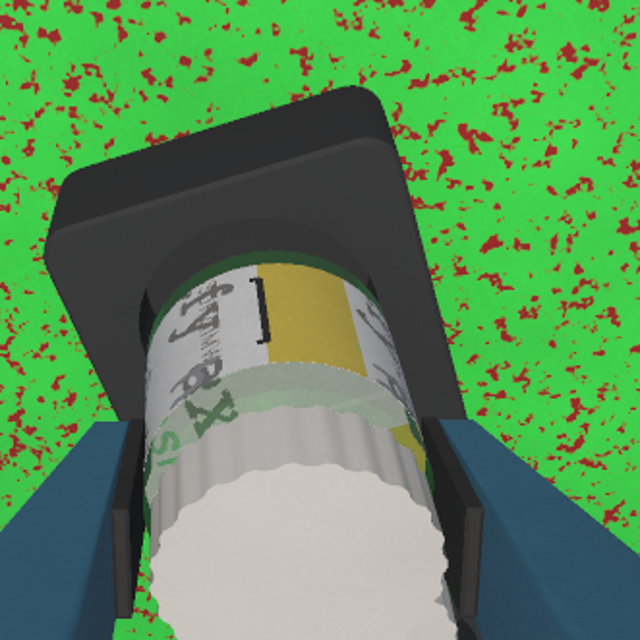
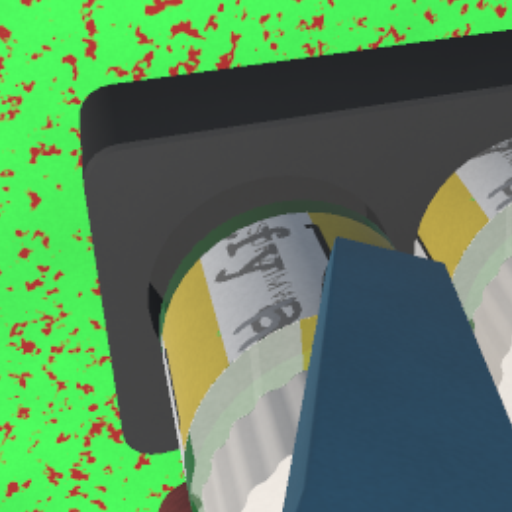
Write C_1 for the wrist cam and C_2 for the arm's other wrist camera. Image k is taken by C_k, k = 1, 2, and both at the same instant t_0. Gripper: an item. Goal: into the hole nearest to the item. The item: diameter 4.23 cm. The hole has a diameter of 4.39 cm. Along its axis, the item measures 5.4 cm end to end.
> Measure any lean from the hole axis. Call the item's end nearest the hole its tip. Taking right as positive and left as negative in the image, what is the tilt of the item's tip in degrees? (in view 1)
-2°
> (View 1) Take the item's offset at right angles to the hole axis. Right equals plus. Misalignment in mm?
1.3 mm
